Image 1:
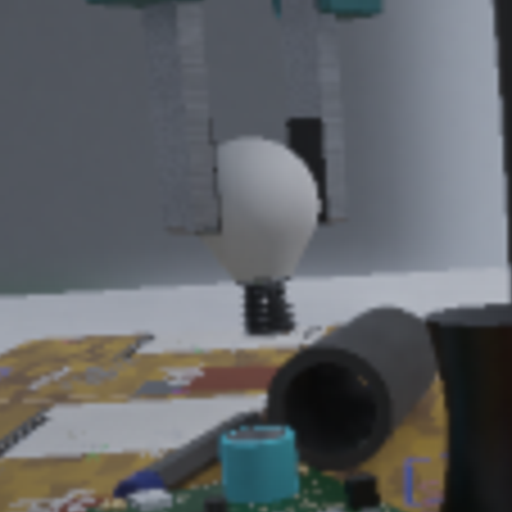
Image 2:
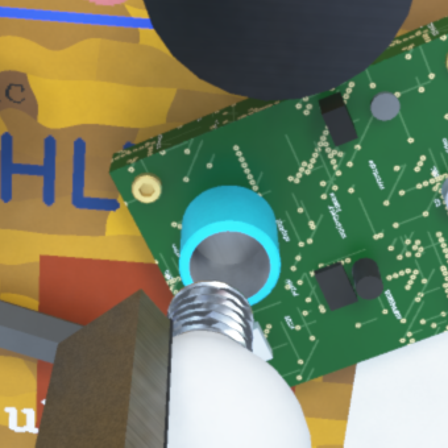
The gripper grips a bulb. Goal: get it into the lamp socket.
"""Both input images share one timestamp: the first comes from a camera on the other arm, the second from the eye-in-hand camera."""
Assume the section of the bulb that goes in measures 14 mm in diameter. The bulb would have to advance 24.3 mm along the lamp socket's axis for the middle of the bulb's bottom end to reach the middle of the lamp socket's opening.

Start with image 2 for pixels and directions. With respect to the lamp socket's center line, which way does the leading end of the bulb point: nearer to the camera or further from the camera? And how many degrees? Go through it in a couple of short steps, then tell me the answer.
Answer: If it were straight, the bulb would be seen about 32° from end-on
It's seen about 35° from end-on
Its back end leans 35 - 32 = 3° further from the camera, so its leading end points nearer to the camera
Final answer: 3° nearer
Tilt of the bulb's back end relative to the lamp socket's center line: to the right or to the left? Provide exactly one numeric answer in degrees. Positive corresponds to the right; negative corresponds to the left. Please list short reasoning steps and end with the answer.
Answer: Leading end at (210, 315)
20 mm back along its center line: (200, 397)
If it were straight, that would be at (209, 393)
The difference has a component of 9.0 px to the left
At about 7.15 px/mm, that's 9.0 / 7.15 = 1.3 mm
Its back end leans asin(1.3 / 20) = 4° that way, so its leading end points to the right
Final answer: -4
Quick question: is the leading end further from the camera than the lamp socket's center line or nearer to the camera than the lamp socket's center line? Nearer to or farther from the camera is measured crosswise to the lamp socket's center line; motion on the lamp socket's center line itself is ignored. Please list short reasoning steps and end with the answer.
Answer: Image 2: leading end at (210, 315), lamp socket at (229, 267)
Image 1: leading end at (270, 334), lamp socket at (256, 434)
Let g be the gap along the axis, d the offset away from image 2's camera, and s the offset to the right in image 2
s ≈ -3.2 mm
In image 2 it looks 7.5 mm out along the axis: 0.5 g + 0.87 d + 0.01 s = 7.5
In image 1 it looks 24.3 mm out along the axis: 0.97 g + 0.01 d - 0.23 s = 24.3
Solving: g = 24.3 mm, d = -5.3 mm
Final answer: nearer
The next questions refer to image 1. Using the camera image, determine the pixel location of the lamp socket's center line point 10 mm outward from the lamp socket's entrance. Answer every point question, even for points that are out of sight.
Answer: (253, 395)
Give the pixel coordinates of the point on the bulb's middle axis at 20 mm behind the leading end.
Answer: (260, 253)
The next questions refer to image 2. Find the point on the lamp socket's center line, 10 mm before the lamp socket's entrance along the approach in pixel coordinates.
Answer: (230, 296)
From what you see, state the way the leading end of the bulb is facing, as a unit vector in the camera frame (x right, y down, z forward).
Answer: [0.08, -0.42, 0.91]
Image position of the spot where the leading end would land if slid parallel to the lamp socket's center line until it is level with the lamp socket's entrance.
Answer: (211, 241)
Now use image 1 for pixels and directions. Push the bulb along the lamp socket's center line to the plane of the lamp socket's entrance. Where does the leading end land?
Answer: (278, 430)
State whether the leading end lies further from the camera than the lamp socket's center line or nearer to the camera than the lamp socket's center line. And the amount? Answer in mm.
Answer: 3.0 mm further
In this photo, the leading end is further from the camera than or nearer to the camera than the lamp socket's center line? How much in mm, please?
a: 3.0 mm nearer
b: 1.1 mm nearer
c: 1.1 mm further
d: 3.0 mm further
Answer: d
